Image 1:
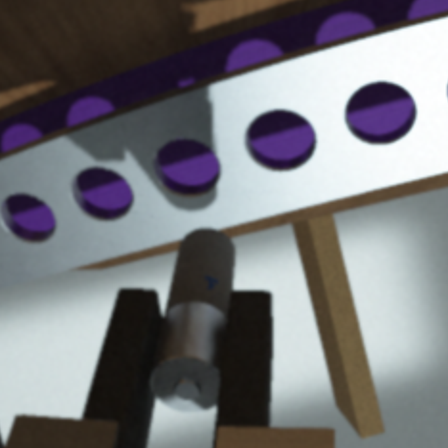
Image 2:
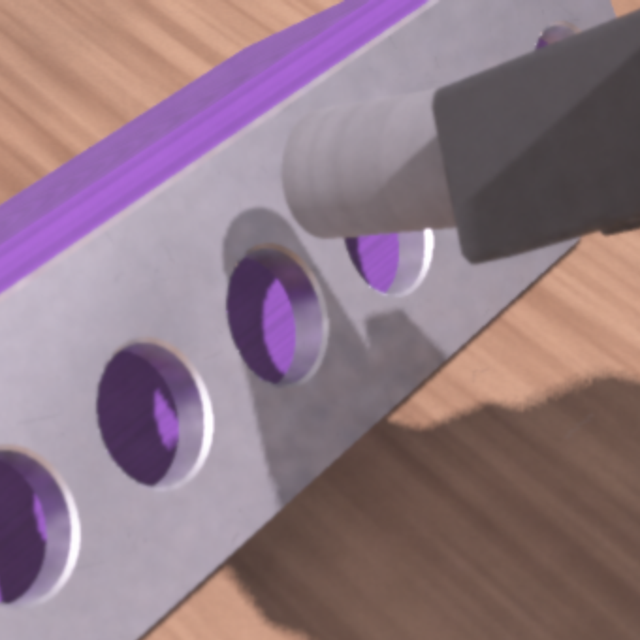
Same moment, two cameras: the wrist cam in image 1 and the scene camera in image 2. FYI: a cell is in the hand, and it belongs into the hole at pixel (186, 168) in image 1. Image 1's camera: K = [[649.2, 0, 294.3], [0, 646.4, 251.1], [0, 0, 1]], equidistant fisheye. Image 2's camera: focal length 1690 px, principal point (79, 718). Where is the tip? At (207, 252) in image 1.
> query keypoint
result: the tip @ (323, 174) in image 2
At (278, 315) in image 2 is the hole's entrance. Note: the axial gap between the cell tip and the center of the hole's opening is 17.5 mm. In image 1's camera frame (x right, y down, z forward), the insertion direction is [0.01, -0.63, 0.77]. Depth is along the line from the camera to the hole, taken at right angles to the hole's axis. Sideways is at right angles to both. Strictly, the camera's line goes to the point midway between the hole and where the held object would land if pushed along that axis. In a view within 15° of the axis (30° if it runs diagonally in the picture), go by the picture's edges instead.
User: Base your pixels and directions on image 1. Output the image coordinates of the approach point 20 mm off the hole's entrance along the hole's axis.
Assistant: (173, 214)
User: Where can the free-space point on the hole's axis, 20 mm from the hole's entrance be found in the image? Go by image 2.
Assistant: (400, 280)
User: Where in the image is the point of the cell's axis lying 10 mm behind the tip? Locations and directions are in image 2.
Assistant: (389, 166)
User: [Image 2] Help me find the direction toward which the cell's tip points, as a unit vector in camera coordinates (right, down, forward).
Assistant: [-0.62, -0.15, 0.77]
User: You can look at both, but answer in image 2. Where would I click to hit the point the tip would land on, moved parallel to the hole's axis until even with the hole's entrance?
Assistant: (218, 213)
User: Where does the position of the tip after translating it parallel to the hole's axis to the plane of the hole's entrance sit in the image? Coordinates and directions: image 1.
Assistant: (214, 211)
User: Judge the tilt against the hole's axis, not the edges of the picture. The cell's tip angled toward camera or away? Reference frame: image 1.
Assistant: away
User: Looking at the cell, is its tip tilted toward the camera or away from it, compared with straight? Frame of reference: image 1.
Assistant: away
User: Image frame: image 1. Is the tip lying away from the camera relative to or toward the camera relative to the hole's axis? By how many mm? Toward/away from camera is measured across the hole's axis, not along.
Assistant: 11.3 mm away
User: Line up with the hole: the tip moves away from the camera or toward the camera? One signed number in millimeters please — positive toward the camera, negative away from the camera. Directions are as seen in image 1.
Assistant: +11.3
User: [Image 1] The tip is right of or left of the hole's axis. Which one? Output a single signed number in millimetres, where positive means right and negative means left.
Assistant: +9.8
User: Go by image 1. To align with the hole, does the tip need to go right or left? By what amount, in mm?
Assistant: 9.8 mm left
